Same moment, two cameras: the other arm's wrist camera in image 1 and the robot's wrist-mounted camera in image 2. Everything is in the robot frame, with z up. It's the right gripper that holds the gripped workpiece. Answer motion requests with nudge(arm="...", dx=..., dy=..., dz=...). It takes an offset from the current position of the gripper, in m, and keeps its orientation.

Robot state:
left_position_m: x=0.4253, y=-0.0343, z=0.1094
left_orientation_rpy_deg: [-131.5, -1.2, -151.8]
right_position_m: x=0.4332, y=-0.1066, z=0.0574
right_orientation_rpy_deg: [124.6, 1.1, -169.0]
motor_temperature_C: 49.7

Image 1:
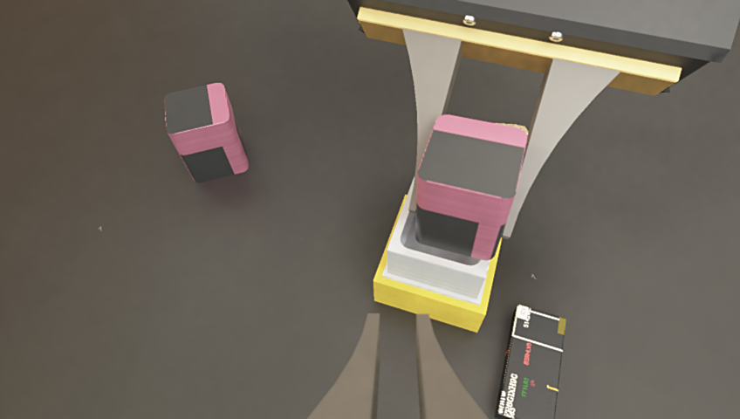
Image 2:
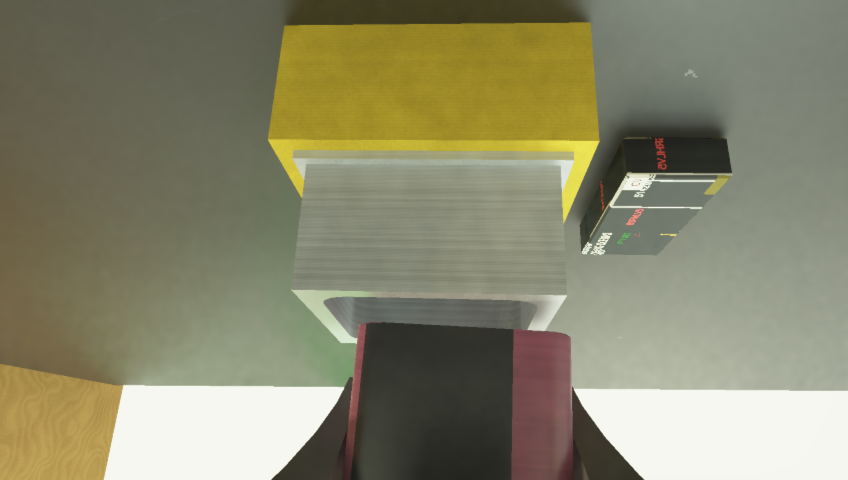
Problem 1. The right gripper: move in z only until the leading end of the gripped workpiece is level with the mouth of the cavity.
nudge(arm="right", dx=0.0000, dy=0.0000, dz=-0.0047)

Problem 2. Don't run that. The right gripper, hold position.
nudge(arm="right", dx=0.0000, dy=0.0000, dz=0.0000)
